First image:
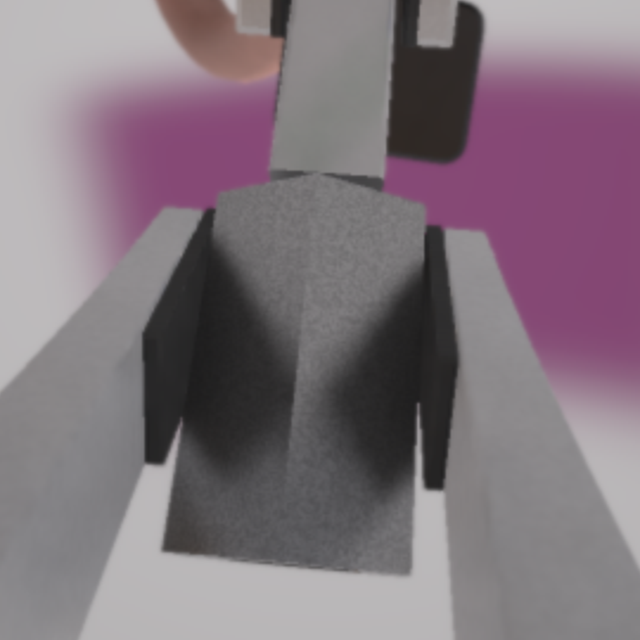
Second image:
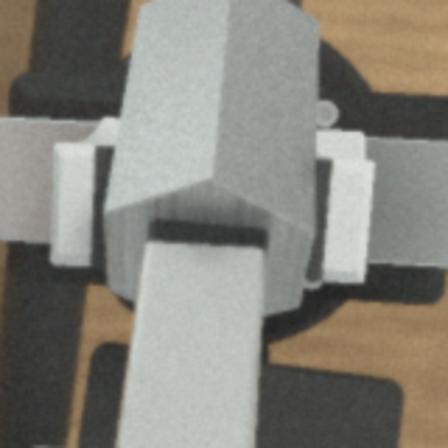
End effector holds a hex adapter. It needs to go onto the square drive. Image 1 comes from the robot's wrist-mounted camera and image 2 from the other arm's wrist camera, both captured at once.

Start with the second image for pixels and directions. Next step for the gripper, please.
Twist the hex adapter 2.3° clockwise, as seen from its rear end. Then slide it straight on.
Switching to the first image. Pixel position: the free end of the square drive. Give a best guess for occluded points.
[326, 196]
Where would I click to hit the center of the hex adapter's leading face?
[324, 220]
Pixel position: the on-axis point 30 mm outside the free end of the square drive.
[300, 472]
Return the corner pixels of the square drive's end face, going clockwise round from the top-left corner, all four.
[268, 168], [384, 177], [379, 221], [275, 213]
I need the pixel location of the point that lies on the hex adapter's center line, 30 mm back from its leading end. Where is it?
[297, 504]
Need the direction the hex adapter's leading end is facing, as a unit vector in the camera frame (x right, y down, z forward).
[0.09, -0.89, 0.46]
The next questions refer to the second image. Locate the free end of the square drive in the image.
[204, 284]
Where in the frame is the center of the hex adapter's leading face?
[206, 263]
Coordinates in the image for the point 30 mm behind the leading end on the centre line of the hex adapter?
[223, 83]
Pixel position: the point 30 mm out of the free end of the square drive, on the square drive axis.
[222, 99]
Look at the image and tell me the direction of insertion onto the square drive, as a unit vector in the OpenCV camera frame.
[-0.08, 0.83, -0.55]
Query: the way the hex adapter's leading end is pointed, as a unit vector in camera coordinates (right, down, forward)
[-0.08, 0.83, -0.55]
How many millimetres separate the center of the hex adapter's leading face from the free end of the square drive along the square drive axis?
3 mm
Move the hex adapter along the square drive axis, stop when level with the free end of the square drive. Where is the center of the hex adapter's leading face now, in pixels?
[204, 284]
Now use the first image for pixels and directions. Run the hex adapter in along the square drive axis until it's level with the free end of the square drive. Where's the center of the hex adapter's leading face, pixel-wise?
[326, 196]
